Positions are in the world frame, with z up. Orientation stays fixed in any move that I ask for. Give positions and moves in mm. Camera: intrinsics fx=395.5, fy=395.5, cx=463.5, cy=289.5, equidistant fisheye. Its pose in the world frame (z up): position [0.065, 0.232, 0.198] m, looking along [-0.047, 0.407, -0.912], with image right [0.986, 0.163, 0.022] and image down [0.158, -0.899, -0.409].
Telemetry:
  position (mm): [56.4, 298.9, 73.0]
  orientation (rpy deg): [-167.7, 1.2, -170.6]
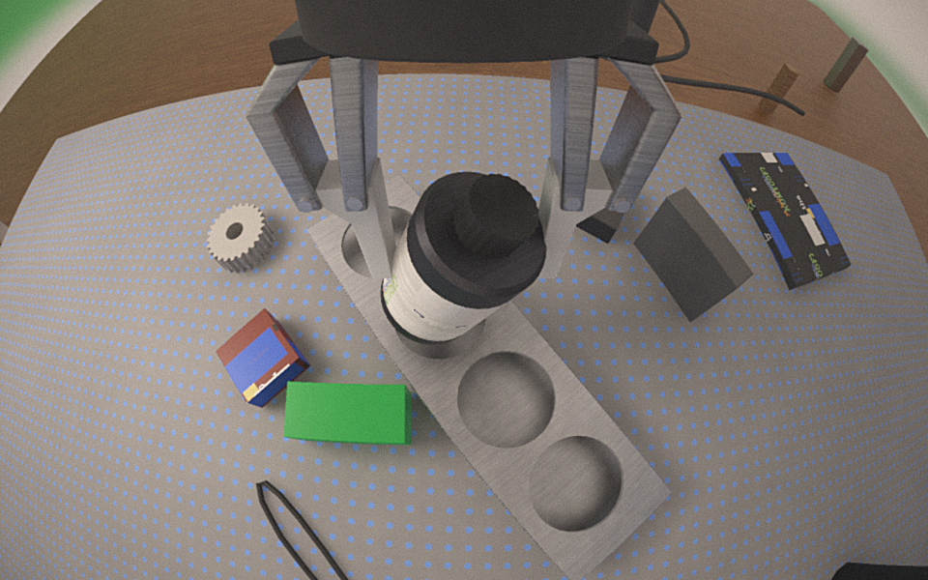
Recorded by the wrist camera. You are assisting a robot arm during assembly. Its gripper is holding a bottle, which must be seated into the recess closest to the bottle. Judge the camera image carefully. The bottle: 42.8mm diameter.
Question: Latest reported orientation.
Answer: [-167.7, 1.2, -170.6]

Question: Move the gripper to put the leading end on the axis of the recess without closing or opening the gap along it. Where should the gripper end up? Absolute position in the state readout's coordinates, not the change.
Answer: [60.4, 299.7, 73.0]

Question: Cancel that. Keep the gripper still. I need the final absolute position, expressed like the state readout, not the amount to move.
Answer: [56.4, 298.9, 73.0]
